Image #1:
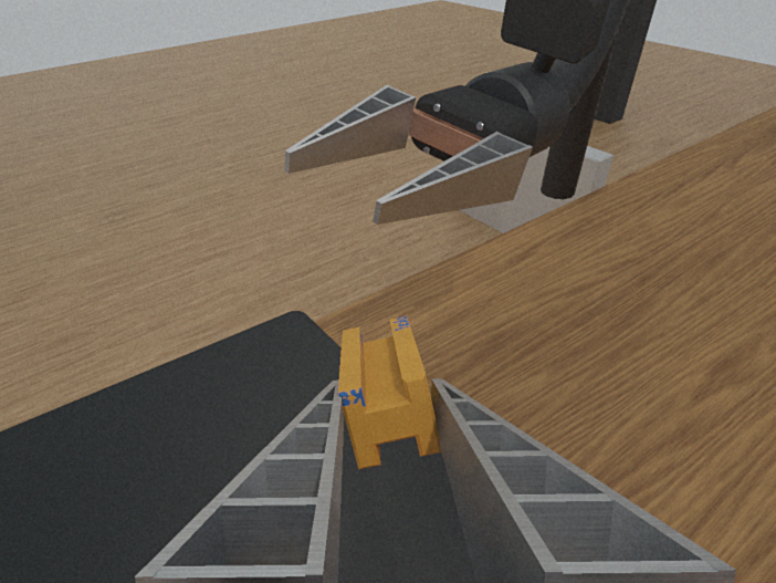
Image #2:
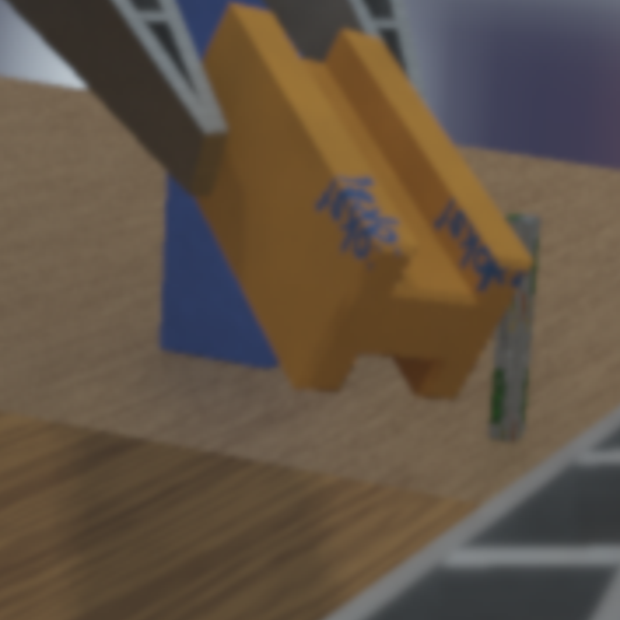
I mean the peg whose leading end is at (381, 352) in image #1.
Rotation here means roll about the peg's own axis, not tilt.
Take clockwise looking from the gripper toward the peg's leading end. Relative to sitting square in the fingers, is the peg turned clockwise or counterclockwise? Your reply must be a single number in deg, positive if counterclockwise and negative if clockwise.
13
